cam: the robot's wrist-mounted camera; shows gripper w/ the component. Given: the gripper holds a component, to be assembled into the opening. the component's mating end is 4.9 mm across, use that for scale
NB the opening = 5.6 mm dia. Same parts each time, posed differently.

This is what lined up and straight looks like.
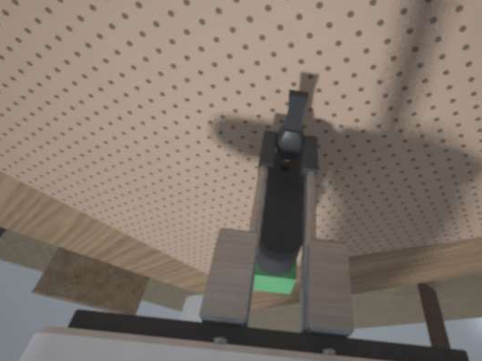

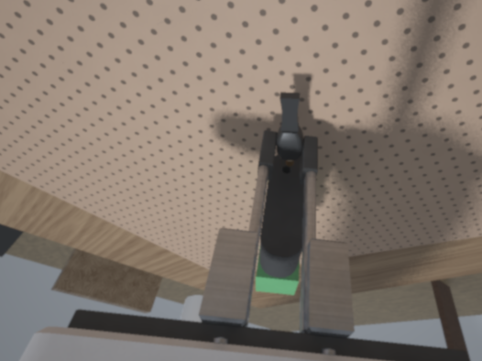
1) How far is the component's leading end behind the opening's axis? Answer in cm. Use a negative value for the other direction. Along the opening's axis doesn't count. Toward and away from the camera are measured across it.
0.2

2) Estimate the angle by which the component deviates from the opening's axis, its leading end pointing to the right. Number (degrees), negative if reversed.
5

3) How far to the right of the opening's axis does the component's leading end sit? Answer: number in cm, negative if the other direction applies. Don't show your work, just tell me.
0.1
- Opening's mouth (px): (286, 169)
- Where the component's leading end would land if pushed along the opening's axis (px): (289, 167)
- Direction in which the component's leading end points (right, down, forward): [0.01, 0.64, 0.77]

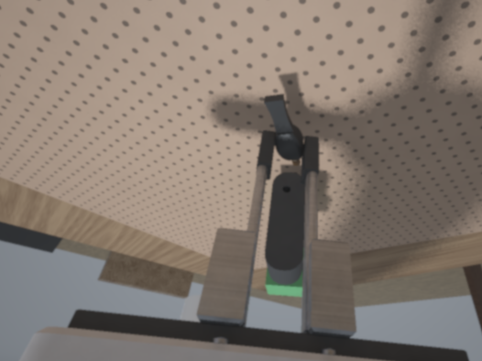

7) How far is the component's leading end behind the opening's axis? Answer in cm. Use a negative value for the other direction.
0.1

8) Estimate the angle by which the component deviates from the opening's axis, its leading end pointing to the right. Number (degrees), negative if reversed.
12

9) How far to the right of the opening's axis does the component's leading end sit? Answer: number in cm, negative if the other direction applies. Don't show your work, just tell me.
0.7
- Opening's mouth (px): (286, 188)
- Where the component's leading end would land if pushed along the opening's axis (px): (296, 188)
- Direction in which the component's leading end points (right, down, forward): [0.24, 0.62, 0.75]

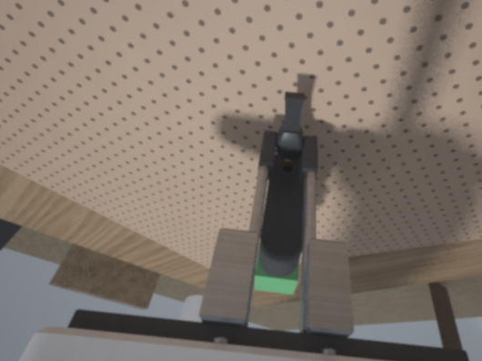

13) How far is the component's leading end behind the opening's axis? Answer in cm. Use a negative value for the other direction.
0.2

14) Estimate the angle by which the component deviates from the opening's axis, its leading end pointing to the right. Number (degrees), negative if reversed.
2

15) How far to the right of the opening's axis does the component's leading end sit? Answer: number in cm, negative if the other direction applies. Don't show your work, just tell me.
0.0
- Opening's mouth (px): (287, 168)
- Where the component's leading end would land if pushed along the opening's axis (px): (287, 165)
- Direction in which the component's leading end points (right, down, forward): [-0.05, 0.64, 0.76]

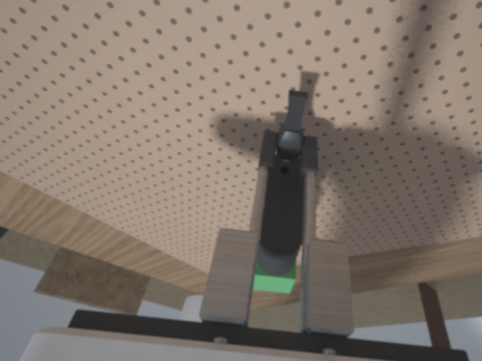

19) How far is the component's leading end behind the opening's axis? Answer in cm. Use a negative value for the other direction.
-0.1

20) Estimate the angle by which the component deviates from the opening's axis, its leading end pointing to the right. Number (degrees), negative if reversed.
0
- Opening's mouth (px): (284, 169)
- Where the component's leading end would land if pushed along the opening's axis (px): (284, 171)
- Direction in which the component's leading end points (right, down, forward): [-0.10, 0.66, 0.74]

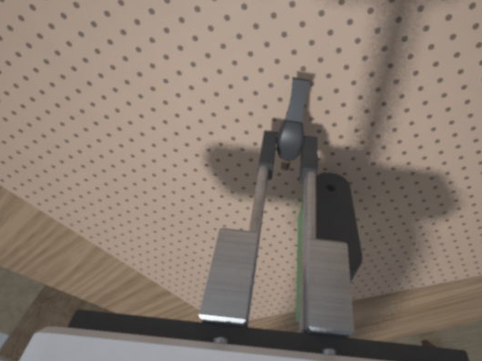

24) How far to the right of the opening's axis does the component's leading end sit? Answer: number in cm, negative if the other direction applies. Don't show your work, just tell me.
-2.9
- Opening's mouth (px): (330, 187)
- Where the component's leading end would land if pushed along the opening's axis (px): (282, 182)
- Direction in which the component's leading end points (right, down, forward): [-0.16, 0.88, 0.45]

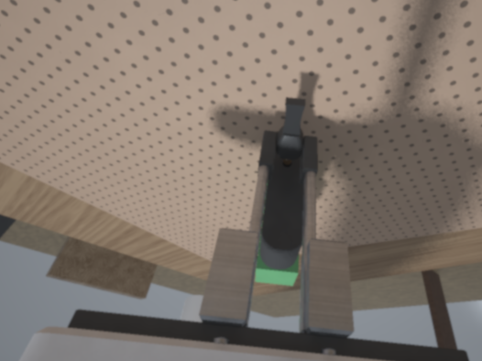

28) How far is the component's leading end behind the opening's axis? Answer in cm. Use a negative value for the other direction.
0.0

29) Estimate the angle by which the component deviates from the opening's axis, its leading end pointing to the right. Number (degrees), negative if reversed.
1

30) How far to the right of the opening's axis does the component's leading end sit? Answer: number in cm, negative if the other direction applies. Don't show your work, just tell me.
0.0
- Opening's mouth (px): (287, 163)
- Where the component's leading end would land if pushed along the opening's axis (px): (286, 163)
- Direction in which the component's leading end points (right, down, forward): [-0.06, 0.56, 0.83]

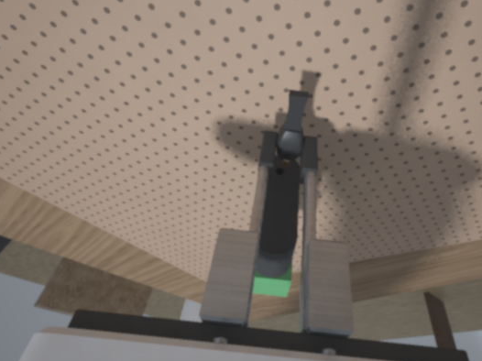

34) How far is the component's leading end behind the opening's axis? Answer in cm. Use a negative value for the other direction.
-0.1

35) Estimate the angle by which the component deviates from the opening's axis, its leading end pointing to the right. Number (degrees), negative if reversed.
-1

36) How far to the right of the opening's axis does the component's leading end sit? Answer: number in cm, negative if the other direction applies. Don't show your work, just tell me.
0.3
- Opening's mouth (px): (280, 171)
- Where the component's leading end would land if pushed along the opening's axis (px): (284, 173)
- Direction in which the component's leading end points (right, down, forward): [-0.11, 0.67, 0.74]
